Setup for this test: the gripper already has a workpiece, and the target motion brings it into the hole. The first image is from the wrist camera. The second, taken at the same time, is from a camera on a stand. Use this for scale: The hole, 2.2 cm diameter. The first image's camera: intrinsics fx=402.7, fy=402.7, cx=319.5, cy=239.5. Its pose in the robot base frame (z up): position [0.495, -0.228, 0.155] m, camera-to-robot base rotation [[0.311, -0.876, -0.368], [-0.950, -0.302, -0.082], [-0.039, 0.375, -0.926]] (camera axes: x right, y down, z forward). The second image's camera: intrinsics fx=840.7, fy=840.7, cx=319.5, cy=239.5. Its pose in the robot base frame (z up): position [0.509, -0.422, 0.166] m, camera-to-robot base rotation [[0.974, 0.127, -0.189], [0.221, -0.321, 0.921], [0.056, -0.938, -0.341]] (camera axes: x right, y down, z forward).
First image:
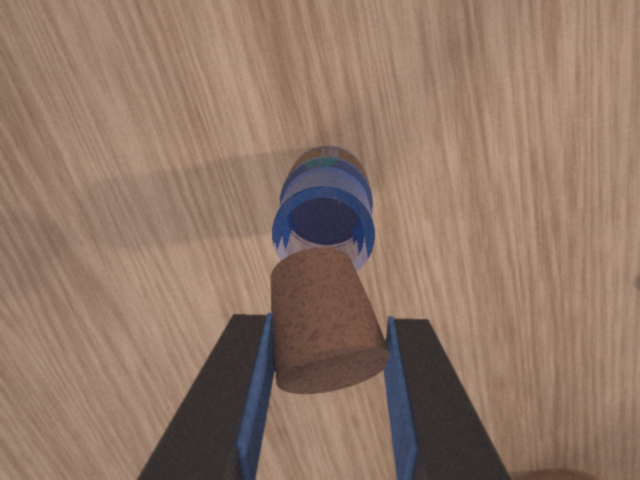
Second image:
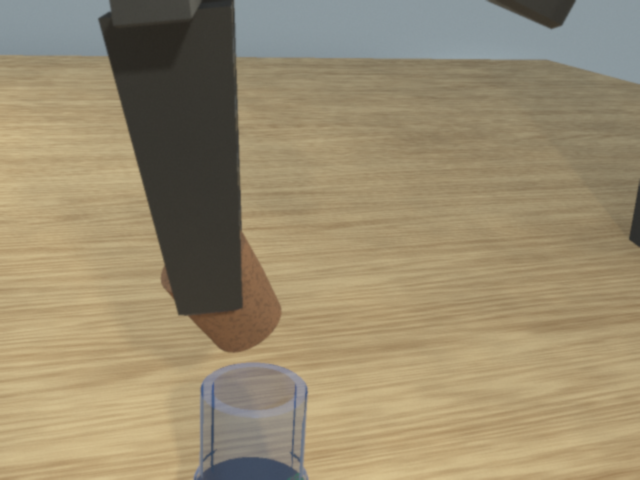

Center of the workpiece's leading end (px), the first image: (311, 273)
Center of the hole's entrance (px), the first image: (323, 237)
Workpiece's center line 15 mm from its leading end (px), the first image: (325, 332)
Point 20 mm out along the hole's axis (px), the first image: (320, 270)
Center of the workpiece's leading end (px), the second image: (247, 323)
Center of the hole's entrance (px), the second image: (254, 387)
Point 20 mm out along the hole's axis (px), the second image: (256, 317)
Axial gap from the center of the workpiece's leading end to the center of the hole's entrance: 17.3 mm
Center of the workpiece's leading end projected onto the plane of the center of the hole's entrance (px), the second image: (246, 383)
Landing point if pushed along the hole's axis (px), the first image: (315, 244)

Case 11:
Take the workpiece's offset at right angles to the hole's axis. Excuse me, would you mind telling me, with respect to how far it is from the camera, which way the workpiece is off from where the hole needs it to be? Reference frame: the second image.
Too far from the camera

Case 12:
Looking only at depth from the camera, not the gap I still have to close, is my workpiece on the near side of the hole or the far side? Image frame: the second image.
It's on the far side.

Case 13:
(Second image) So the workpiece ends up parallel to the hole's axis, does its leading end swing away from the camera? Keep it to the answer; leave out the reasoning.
No

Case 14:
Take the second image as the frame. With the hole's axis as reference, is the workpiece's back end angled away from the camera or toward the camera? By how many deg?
17 degrees toward

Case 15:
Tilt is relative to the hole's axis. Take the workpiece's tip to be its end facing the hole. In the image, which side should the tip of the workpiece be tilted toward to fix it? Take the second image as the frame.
Left

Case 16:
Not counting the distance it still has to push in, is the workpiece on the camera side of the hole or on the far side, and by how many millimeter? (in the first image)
On the far side, 2.3 mm.

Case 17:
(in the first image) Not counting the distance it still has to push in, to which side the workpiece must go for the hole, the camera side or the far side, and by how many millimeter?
To the camera side, 2.3 mm.

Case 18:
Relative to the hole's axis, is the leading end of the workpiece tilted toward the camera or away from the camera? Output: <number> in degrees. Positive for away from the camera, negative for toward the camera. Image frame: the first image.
-29

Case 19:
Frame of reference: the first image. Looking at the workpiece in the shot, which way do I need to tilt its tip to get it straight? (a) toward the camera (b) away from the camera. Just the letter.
b
